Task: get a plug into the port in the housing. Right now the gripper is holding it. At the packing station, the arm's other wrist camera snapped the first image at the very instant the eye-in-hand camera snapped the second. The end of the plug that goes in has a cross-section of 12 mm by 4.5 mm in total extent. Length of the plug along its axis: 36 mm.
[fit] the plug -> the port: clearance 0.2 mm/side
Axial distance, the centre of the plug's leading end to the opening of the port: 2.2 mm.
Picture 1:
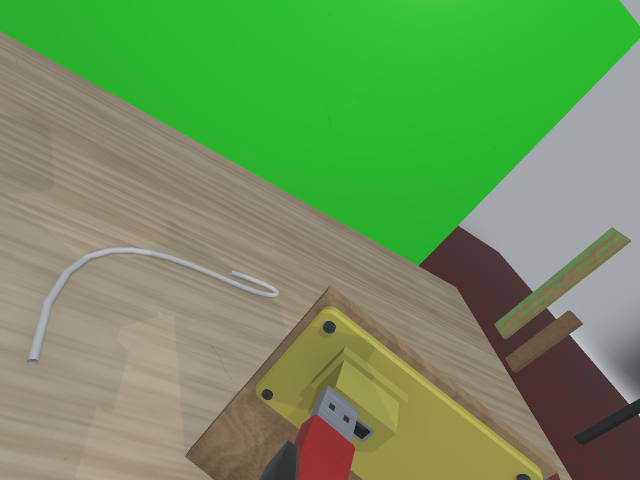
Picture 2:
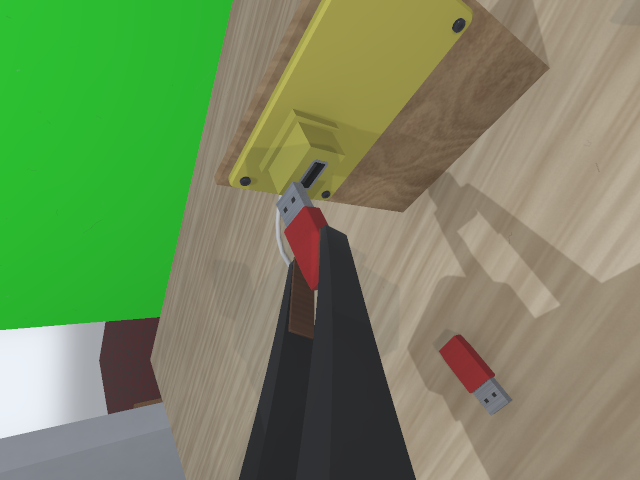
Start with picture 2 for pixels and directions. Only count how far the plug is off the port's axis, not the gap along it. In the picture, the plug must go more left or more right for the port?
More right
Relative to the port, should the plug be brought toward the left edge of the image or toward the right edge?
It should be brought toward the right edge.
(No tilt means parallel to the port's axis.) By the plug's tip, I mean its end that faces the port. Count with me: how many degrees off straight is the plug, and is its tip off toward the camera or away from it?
2 degrees, toward the camera.
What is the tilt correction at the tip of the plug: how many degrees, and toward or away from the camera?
2° away from the camera
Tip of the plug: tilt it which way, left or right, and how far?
2° to the right
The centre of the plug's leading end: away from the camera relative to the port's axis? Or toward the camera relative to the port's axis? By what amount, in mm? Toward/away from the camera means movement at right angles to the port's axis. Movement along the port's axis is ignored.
Away, 1.2 mm
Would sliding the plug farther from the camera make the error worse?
Yes
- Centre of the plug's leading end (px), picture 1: [339, 401]
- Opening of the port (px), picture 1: [350, 423]
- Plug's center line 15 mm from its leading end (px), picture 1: [325, 444]
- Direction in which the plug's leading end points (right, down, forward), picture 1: [0.29, -0.36, 0.89]
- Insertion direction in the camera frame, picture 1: [0.26, -0.32, 0.91]
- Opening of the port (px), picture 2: [311, 175]
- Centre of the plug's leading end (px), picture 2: [288, 193]
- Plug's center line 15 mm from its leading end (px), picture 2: [304, 226]
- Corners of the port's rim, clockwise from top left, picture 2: [315, 161], [325, 164], [308, 188], [297, 186]
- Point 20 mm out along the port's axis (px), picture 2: [332, 218]
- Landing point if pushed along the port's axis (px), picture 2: [286, 189]
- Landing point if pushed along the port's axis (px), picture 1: [340, 396]
